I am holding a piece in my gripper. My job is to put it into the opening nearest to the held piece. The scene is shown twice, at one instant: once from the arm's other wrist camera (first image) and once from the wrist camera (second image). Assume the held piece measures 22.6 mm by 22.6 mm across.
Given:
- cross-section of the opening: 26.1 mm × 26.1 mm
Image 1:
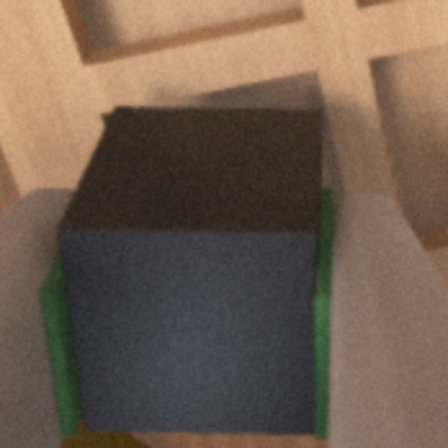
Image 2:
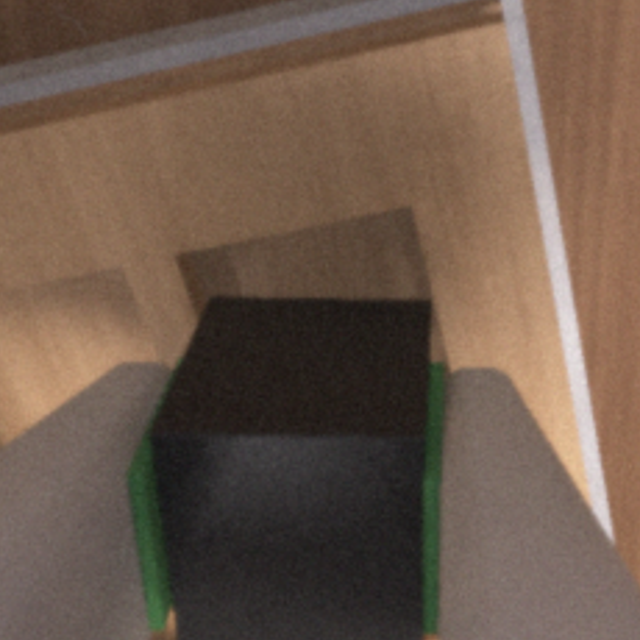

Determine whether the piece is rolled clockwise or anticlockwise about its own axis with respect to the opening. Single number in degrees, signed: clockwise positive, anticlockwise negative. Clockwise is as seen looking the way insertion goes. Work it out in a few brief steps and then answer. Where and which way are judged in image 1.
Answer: Across its leading end, its midline runs from [124, 198] to [321, 201]
Matched to the opening, that would run from [128, 217] to [319, 181]
So it's rolled about 13° clockwise
=> 13

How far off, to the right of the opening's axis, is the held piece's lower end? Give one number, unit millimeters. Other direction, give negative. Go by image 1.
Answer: -1.3

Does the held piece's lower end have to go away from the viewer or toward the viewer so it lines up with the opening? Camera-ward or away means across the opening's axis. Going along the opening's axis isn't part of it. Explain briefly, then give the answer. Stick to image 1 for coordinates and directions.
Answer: Image 1: leading end at [222, 199], opening at [236, 191]
Image 2: leading end at [325, 395], opening at [324, 340]
Let g be the gap along the axis, d the offset away from image 1's camera, and s the offset to the right in image 1
s ≈ -1.3 mm
In image 1 it looks 1.3 mm out along the axis: 0.46 g + 0.89 d + 0.01 s = 1.3
In image 2 it looks 5.6 mm out along the axis: 0.44 g - 0.9 d + 0.02 s = 5.6
Solving: g = 7.7 mm, d = -2.5 mm
=> away

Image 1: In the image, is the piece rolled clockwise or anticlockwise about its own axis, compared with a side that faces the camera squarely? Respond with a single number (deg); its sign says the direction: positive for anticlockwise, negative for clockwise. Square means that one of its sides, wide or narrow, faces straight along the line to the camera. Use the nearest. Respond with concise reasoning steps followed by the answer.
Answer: Across its leading end, its midline runs from [124, 198] to [321, 201]
Square to the camera, that would run from [124, 178] to [319, 220]
So it's rolled about 13° anticlockwise
=> 13
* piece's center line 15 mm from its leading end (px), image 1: [208, 266]
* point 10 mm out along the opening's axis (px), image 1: [228, 230]
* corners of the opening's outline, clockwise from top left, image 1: [99, 113], [317, 69], [362, 262], [165, 298]
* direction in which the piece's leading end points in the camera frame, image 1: [0.01, -0.53, 0.85]
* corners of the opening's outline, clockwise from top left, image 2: [174, 255], [411, 205], [462, 419], [247, 459]
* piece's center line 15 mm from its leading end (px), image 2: [310, 469]
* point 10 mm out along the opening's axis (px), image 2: [314, 382]
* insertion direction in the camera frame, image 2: [0.01, -0.53, 0.85]
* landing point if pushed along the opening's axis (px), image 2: [331, 363]
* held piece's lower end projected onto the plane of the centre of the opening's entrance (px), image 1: [229, 170]

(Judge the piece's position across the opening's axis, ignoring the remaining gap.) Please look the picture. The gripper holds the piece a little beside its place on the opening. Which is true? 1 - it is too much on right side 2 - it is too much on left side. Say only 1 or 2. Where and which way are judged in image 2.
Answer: 1
